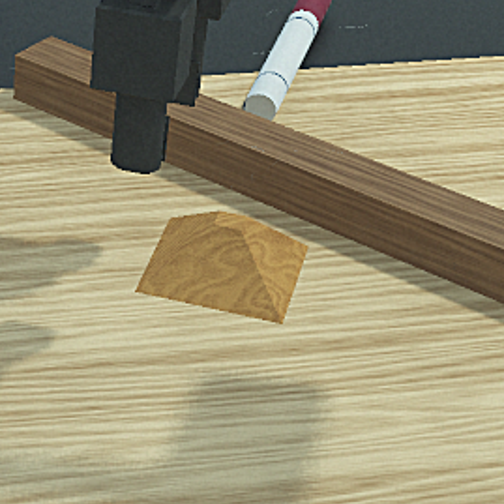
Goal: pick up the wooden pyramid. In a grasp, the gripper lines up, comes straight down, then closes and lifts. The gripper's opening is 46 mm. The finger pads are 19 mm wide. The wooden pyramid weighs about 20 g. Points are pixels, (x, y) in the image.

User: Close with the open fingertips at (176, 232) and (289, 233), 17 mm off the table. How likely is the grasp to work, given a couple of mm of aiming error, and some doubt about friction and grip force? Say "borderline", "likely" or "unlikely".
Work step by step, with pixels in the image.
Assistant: Way in: clear.
The fingers overlap it by 7 mm from their tips.
They meet a corner or a slope.
That's too steep for friction to hold.
Answer: unlikely
